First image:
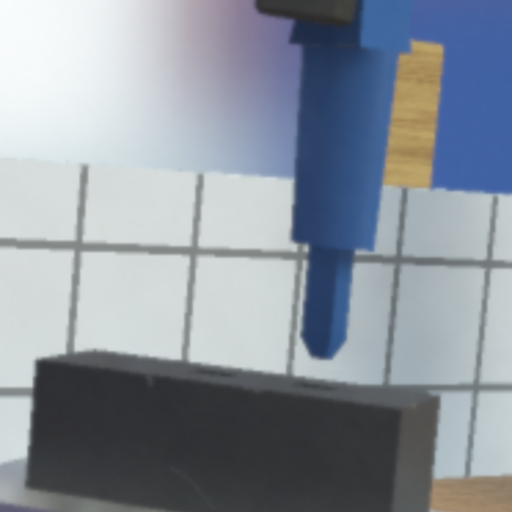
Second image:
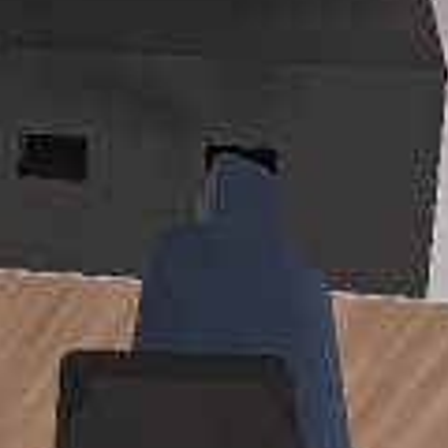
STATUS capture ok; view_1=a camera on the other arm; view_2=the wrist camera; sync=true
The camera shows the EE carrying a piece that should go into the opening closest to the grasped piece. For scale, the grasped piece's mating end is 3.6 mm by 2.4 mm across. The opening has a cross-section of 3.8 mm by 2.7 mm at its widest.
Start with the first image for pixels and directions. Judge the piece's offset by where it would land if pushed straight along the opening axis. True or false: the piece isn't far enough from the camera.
False

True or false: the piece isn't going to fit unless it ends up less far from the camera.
True

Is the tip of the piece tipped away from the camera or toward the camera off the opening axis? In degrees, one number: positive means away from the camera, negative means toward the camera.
0

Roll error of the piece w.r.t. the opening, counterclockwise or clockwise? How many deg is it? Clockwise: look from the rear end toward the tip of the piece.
clockwise, 19 deg

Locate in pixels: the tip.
(321, 358)

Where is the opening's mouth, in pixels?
(314, 386)

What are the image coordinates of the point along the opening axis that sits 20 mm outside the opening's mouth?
(334, 170)

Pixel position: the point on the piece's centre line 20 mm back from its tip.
(341, 143)

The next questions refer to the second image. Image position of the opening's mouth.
(240, 169)

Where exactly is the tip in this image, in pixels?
(241, 167)

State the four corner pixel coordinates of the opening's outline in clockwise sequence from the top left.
(206, 144), (278, 148), (275, 193), (204, 188)

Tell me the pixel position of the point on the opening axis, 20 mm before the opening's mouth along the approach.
(237, 391)

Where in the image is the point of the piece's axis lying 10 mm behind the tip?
(239, 271)

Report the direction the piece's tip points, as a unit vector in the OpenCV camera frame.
[0.10, -0.32, 0.94]

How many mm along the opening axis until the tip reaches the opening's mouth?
2 mm

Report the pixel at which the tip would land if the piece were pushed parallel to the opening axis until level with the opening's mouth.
(241, 145)

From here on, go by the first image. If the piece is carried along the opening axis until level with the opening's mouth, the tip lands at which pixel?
(318, 385)
